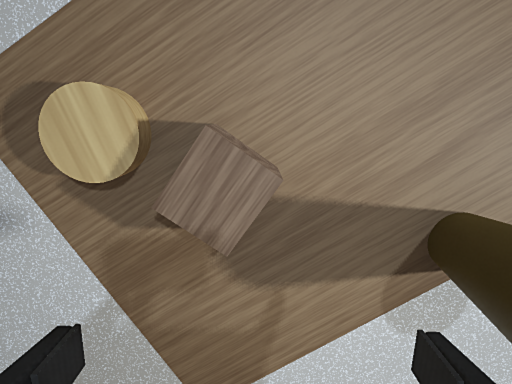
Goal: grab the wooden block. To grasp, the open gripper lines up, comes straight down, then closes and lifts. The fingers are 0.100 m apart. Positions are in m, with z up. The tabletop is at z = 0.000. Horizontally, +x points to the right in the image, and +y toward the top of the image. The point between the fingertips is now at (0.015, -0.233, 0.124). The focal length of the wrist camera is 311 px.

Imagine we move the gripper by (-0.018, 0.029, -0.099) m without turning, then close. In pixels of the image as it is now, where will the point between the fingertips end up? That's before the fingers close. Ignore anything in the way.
(221, 185)

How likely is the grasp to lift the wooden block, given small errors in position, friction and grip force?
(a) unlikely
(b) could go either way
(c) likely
c
